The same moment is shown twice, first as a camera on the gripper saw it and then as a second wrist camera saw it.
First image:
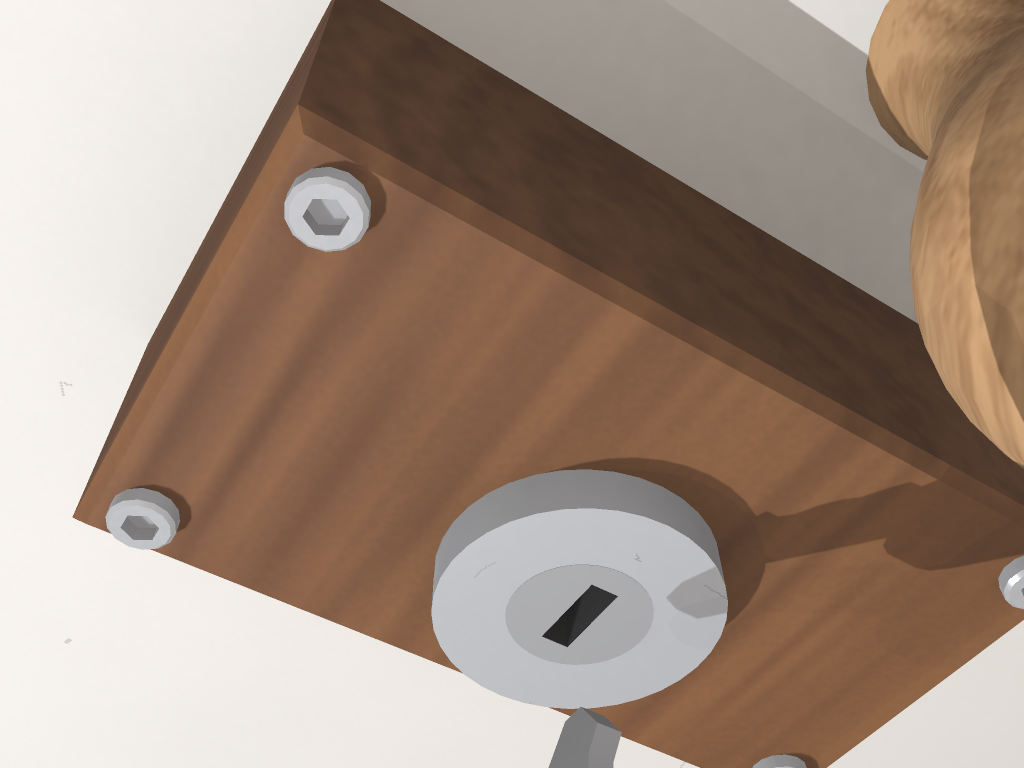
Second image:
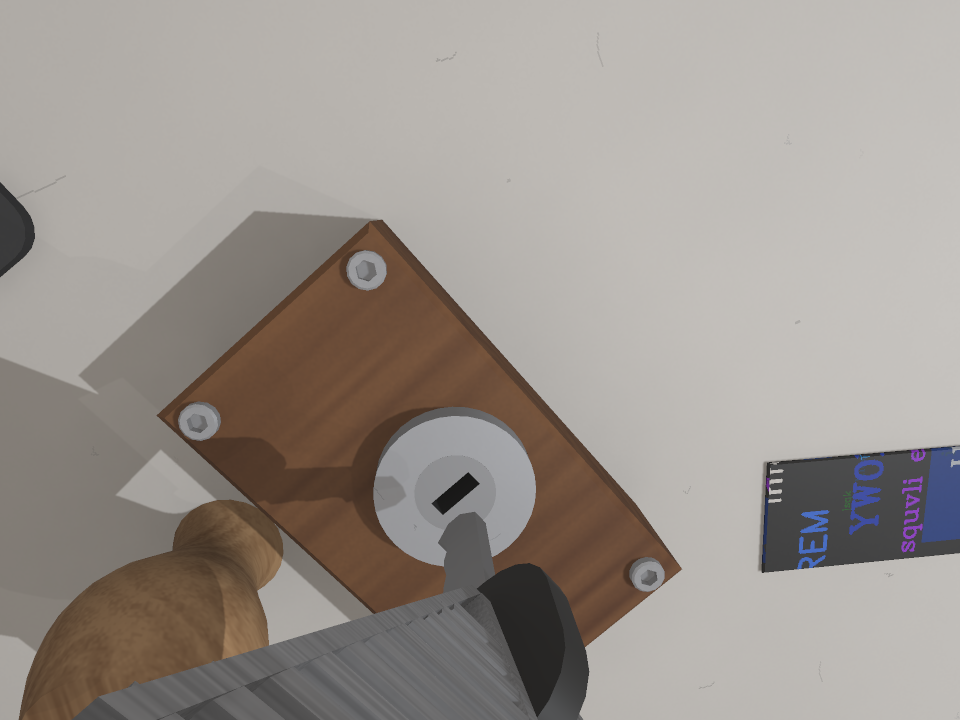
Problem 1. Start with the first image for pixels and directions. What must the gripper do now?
It's lined up and straight, so guide it straight in.
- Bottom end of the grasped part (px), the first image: (584, 718)
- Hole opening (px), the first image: (579, 616)
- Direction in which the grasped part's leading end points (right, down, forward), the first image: [0.00, -0.60, 0.80]
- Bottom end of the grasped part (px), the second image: (459, 524)
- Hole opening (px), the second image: (455, 493)
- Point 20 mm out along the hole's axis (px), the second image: (461, 554)
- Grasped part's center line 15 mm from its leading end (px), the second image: (464, 579)
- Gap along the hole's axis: 11.4 mm
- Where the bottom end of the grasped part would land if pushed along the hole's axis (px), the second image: (456, 492)
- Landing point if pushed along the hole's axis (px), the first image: (578, 617)
